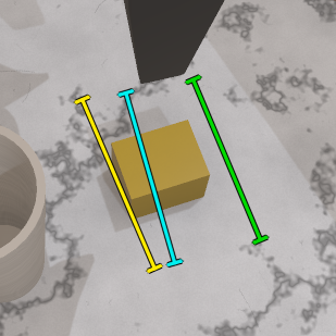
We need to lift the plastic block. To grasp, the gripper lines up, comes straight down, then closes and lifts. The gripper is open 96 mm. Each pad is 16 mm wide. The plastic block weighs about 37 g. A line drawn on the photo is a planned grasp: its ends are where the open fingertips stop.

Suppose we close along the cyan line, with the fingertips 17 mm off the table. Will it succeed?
Yes.
